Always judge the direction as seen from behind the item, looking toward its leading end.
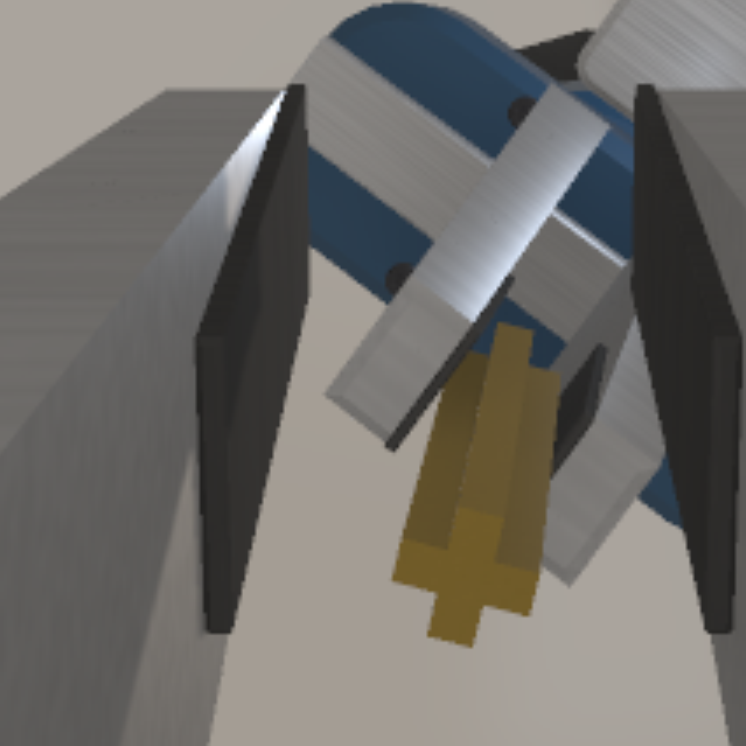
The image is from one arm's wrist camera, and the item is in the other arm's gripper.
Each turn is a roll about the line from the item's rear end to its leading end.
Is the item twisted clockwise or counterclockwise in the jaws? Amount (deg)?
22° clockwise
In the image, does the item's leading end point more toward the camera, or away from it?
Toward
